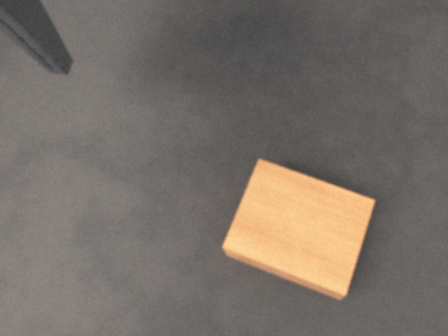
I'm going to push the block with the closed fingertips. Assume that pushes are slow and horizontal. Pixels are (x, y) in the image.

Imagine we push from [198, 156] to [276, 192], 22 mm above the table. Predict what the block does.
It slides, and turns clockwise by about 10° (seen from above).
